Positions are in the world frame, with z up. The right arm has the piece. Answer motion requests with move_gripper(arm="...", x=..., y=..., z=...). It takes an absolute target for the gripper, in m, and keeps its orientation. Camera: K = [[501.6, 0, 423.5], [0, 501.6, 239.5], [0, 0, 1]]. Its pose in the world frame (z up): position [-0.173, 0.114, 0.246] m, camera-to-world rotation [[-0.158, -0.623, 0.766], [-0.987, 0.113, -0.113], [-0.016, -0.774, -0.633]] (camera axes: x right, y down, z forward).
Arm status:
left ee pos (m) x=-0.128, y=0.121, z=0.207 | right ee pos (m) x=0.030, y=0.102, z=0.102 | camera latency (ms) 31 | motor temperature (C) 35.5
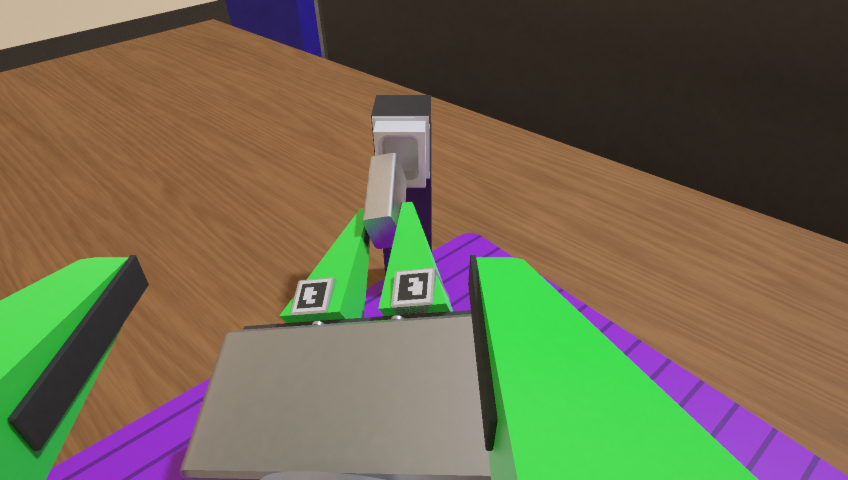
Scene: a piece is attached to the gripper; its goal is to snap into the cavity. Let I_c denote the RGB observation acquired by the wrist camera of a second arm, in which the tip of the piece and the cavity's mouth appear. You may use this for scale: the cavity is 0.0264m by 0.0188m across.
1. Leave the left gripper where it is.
move_gripper(arm="left", x=-0.128, y=0.121, z=0.207)

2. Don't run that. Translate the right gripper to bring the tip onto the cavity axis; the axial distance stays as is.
move_gripper(arm="right", x=0.029, y=0.096, z=0.105)
